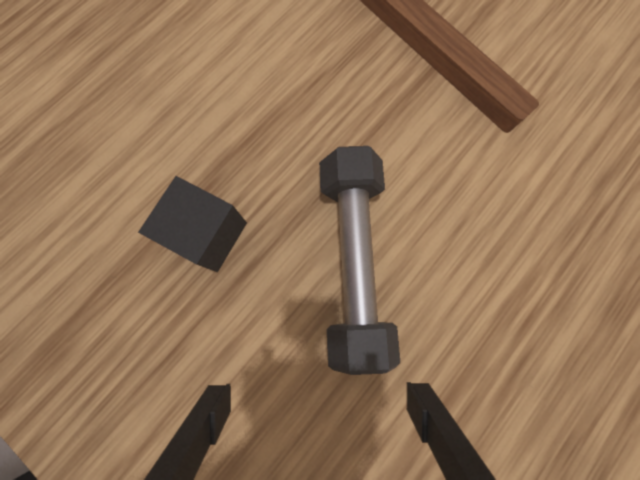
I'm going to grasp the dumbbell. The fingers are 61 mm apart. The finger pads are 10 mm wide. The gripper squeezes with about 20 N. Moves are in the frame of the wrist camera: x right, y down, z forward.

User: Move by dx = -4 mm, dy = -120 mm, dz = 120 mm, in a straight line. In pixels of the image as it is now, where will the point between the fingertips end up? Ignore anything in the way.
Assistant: [313, 149]

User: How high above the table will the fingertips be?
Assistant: 53 mm

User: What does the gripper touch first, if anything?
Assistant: Nothing

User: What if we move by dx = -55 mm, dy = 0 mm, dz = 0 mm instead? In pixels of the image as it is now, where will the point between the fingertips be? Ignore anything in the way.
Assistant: [162, 396]

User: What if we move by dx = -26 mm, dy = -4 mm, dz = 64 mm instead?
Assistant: [272, 333]

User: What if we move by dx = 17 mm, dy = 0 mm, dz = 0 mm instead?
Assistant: [367, 396]

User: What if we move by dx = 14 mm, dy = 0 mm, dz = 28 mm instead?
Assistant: [352, 364]
